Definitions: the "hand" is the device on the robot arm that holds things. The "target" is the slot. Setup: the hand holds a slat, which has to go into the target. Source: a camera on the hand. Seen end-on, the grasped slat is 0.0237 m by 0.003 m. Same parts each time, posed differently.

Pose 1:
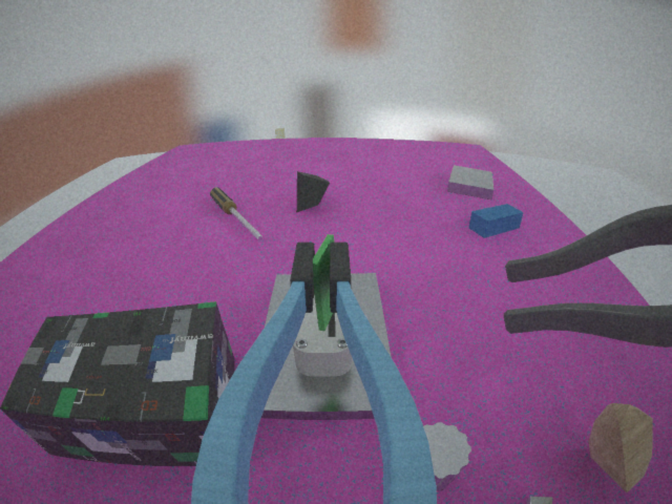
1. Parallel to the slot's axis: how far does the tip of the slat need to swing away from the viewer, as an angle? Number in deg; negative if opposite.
0

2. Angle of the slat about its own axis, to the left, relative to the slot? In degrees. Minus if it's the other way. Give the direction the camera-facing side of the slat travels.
16

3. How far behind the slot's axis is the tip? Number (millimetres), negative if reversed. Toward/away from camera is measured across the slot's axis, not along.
-10.8
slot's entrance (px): [331, 320]
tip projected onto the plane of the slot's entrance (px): [329, 334]
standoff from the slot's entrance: 14.4 mm

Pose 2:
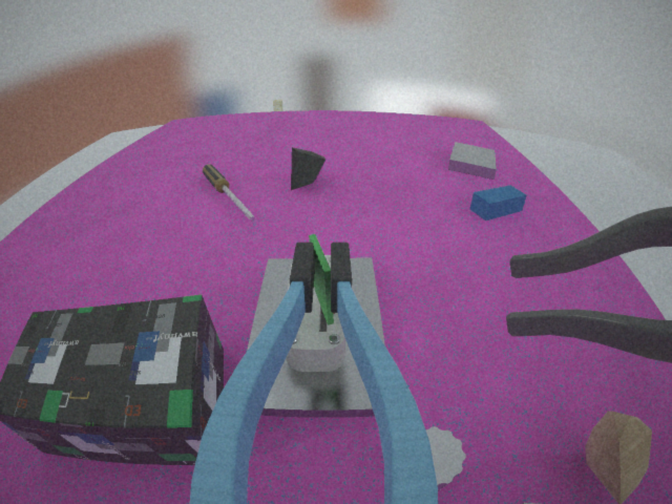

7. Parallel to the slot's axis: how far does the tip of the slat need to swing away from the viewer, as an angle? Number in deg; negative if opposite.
-6

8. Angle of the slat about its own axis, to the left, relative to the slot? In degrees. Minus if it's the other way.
-18

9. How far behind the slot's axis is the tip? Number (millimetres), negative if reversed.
0.1
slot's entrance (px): [323, 312]
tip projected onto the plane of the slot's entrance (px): [324, 312]
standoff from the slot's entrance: 4.7 mm

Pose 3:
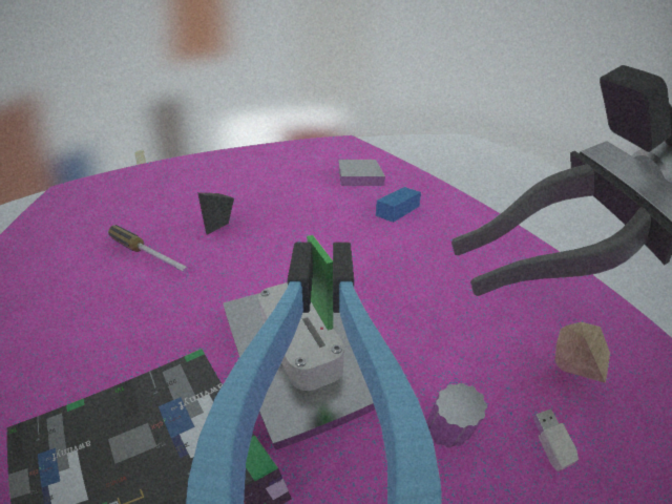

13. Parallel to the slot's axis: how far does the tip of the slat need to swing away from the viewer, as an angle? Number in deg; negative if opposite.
0

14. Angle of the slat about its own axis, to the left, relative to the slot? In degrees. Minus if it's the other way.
3

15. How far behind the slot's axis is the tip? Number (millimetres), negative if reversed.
-9.6
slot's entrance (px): [313, 331]
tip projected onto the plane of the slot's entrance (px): [322, 343]
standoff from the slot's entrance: 21.9 mm

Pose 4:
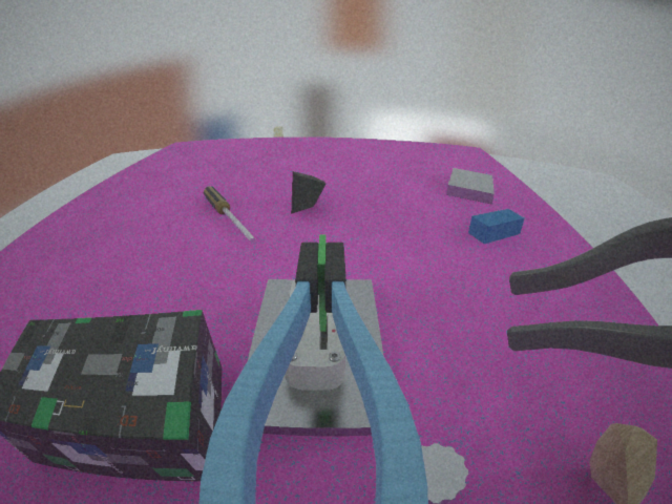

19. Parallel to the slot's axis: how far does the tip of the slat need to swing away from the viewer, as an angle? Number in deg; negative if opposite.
0

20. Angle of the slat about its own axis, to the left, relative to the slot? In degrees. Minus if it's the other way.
0

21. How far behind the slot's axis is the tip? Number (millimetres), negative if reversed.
0.0
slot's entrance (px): [323, 331]
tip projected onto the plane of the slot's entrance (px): [323, 331]
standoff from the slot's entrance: 11.9 mm

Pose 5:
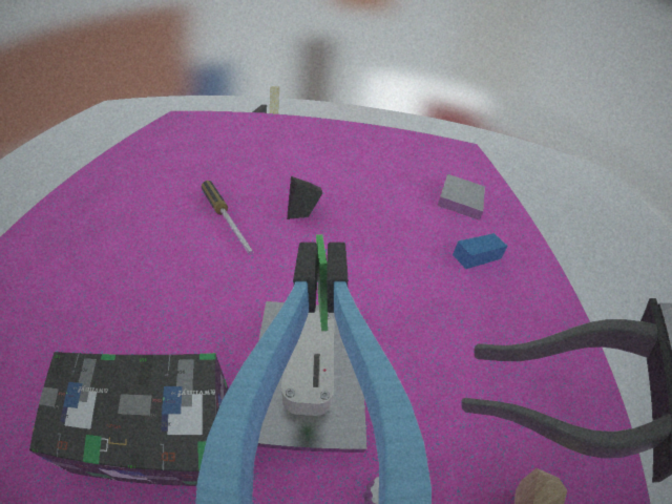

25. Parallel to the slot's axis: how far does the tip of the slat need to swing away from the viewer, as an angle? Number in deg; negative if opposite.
8

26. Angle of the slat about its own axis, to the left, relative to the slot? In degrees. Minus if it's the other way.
-6

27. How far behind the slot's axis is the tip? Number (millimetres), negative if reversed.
0.1
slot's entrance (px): [316, 369]
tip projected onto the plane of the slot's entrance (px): [316, 369]
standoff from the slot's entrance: 55.6 mm

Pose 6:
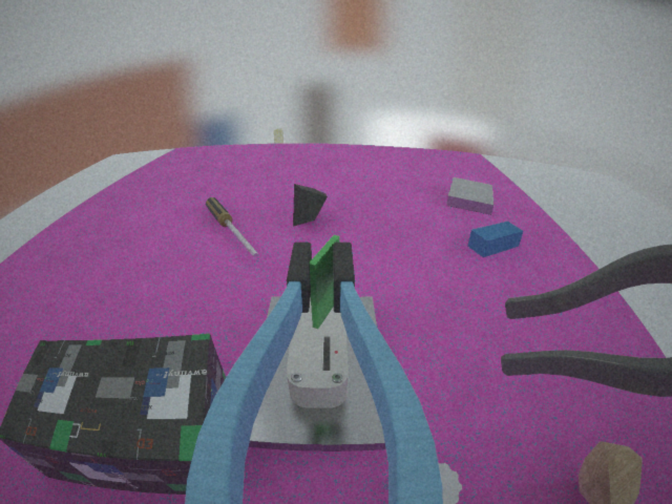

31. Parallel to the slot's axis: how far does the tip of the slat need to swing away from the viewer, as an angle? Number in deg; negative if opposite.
-3

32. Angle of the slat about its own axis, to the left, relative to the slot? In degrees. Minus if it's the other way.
25

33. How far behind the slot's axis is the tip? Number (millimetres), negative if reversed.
3.7
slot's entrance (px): [326, 352]
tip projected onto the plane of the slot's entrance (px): [327, 347]
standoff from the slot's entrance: 25.9 mm
